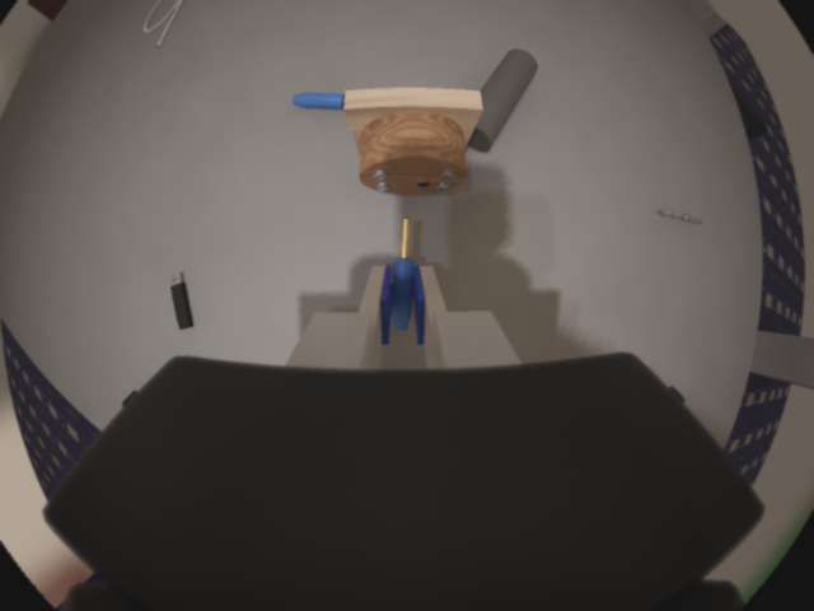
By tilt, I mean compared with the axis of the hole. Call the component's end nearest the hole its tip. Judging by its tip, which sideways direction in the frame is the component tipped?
Right
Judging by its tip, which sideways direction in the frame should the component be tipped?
Left
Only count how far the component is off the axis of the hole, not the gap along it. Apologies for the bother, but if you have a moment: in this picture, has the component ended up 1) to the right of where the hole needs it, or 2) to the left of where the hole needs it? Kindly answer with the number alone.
2
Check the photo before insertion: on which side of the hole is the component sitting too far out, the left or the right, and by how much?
The left, 8.0 mm
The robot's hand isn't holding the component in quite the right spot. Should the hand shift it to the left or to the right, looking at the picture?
It should shift it to the right.
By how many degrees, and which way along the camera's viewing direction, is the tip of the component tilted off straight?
7° toward the camera
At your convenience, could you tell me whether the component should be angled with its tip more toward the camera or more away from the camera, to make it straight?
Away
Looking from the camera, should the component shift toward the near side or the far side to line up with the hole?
Near side
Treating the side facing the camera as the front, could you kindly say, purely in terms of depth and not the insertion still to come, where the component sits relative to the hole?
Behind it
